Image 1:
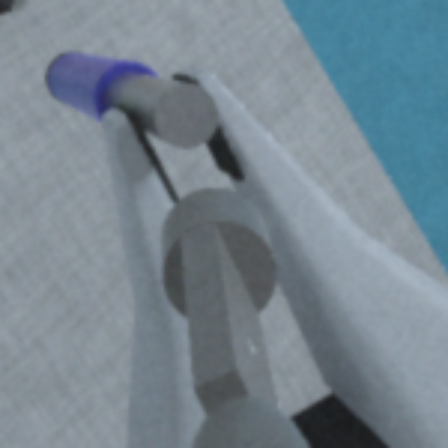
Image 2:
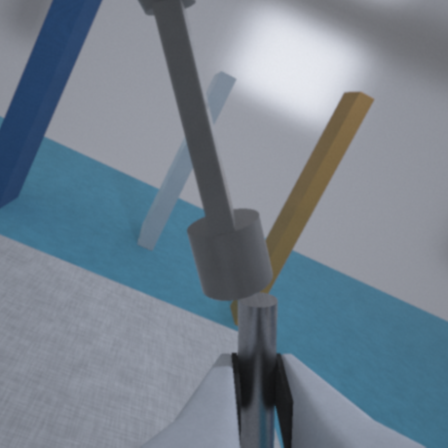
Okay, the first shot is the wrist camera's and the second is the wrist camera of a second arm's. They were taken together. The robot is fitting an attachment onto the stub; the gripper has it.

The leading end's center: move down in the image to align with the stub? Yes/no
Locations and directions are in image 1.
No
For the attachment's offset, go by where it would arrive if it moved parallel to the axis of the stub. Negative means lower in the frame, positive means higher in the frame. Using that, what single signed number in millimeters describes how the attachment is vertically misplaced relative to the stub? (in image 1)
-13 mm
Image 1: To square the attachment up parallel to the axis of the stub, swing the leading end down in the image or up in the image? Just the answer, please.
Down
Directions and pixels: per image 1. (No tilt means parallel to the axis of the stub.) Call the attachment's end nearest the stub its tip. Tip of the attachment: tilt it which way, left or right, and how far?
9° to the left
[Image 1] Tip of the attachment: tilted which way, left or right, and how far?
9° to the right
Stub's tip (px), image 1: (186, 116)
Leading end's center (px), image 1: (213, 237)
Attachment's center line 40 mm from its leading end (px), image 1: (241, 416)
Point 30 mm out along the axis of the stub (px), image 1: (249, 137)
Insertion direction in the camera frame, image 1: [-0.17, 0.02, 0.99]
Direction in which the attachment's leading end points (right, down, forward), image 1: [-0.01, -0.18, 0.98]
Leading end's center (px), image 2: (237, 282)
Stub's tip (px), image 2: (257, 299)
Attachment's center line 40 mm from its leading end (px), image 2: (176, 33)
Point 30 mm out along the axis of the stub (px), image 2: (260, 145)
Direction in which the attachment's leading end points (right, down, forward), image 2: [0.23, 0.95, 0.22]
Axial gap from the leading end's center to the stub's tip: 8 mm
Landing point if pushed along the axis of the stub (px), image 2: (237, 327)
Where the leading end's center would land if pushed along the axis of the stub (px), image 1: (199, 226)
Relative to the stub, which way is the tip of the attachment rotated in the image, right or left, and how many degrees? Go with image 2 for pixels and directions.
Right, 13 degrees
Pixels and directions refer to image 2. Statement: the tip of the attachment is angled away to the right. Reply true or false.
true
